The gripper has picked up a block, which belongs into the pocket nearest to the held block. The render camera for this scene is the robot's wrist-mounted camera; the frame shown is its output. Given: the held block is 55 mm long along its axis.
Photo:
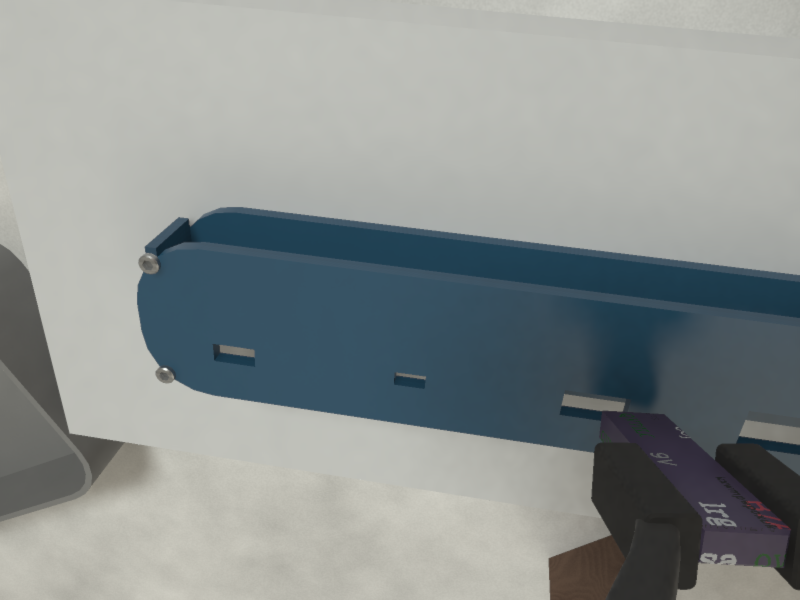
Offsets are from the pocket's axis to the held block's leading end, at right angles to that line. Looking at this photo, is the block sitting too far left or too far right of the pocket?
It's sitting too far right.
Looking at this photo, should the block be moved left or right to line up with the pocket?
It should be moved left.
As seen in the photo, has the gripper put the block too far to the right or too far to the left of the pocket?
It has put it too far to the right.
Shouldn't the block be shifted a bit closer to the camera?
Yes
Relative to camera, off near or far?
Far
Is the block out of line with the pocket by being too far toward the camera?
No
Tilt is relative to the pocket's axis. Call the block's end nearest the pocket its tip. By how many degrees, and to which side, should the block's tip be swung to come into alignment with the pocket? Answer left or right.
14 degrees, right
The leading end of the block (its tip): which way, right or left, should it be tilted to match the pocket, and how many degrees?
Right, 14°
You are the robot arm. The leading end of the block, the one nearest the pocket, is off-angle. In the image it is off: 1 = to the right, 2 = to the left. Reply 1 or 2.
2
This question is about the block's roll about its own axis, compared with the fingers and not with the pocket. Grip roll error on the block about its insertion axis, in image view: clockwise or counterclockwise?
clockwise
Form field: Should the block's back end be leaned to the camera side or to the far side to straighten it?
The back end should be leaned 17° to the far side.
